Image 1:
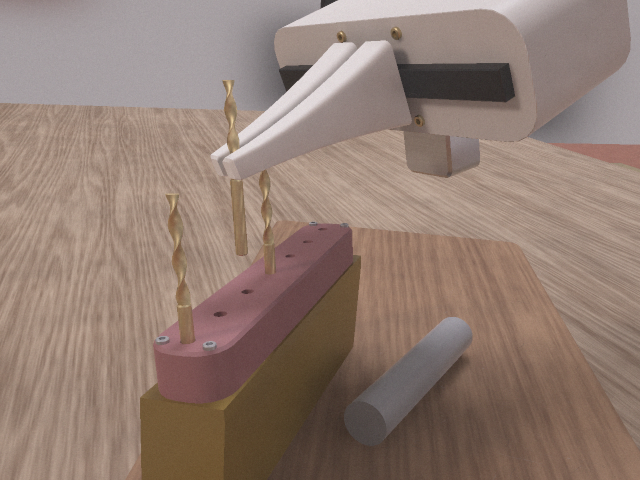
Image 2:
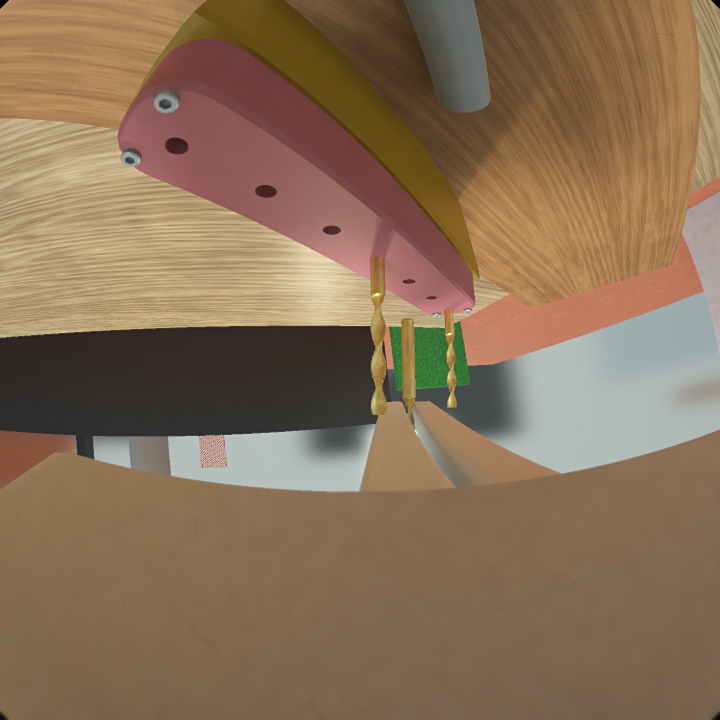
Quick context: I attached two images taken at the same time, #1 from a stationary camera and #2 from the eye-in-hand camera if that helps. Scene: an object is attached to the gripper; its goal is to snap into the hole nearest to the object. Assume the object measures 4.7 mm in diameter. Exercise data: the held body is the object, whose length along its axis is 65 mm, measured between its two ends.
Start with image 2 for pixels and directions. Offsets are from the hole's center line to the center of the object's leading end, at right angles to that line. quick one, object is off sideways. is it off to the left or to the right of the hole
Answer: to the left
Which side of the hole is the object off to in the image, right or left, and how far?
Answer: Left, 1 mm
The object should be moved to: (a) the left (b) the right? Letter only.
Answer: b
